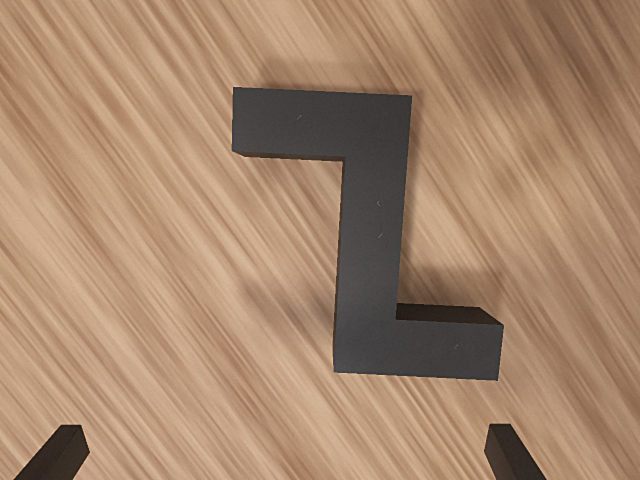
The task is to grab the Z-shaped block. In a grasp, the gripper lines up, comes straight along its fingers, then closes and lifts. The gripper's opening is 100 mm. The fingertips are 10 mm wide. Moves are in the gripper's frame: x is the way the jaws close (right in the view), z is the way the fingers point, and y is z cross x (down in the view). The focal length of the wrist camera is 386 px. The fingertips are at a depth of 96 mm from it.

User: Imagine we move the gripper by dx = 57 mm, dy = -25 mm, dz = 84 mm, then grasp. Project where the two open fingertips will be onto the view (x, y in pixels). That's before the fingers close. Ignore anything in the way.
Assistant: (315, 226) and (551, 224)

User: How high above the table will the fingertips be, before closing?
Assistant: 12 mm

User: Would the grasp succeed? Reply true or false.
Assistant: true
